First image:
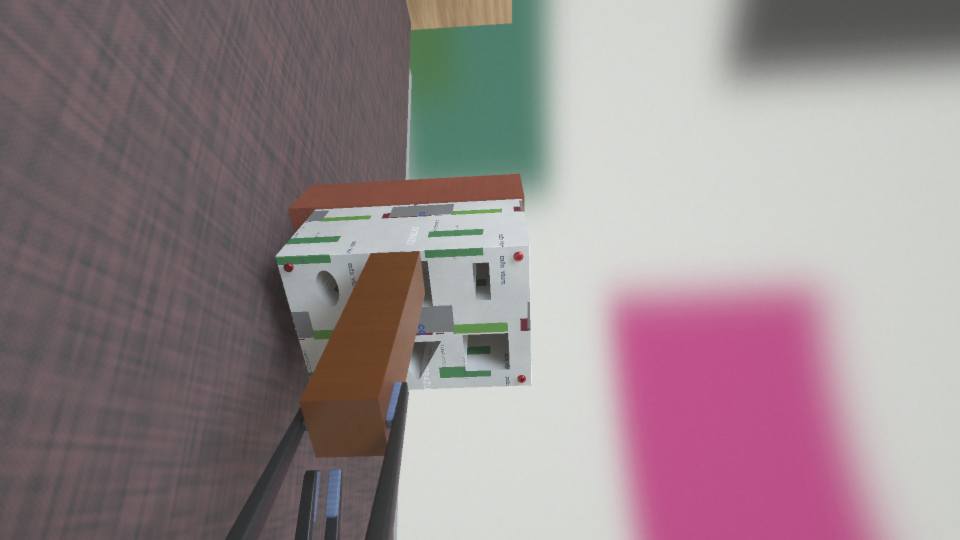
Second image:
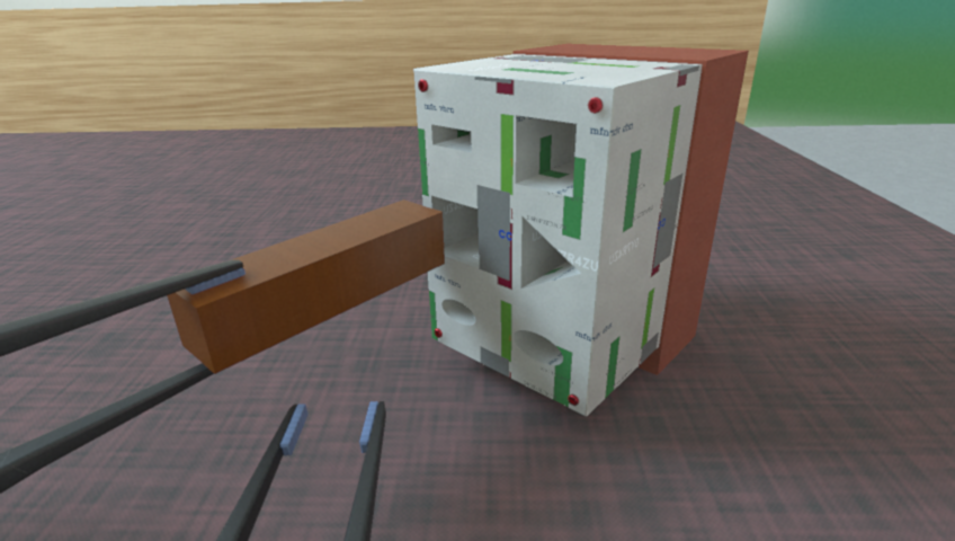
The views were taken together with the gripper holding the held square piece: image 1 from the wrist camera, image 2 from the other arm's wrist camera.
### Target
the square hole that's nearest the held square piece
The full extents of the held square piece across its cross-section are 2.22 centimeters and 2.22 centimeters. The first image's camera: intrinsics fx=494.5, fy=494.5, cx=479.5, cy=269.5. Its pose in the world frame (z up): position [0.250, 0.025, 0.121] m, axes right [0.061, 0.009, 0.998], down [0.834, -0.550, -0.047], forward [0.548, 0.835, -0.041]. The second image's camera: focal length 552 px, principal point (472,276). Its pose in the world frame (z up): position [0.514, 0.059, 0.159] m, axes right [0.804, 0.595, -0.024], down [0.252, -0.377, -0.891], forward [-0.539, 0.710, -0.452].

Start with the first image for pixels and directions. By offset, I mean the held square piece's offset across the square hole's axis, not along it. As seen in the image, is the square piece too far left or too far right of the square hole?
Too far left
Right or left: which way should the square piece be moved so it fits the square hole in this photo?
right
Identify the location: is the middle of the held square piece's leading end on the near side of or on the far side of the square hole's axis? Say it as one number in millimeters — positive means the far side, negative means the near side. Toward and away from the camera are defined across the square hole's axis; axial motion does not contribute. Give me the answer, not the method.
-9.4
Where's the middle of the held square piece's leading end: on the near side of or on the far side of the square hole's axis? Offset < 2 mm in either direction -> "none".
near side
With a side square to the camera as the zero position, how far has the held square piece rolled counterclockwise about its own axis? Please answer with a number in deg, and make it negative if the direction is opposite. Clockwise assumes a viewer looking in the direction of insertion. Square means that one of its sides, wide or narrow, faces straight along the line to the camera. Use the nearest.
23.7
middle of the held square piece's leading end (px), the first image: (398,273)
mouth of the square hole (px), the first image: (404,285)
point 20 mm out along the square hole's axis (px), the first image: (397,307)
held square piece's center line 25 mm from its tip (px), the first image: (388,302)
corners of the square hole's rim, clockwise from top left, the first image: (373,263), (427,260), (433,306), (382,308)
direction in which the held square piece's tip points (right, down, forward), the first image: [0.01, -0.47, 0.88]
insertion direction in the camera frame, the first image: [0.01, -0.47, 0.88]
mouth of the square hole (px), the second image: (454,231)
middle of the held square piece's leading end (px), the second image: (424,231)
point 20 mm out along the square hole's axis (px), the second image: (418,247)
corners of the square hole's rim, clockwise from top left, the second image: (431,195), (477,208), (479,268), (434,252)
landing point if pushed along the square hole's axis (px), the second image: (436,226)
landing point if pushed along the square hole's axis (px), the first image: (400,266)
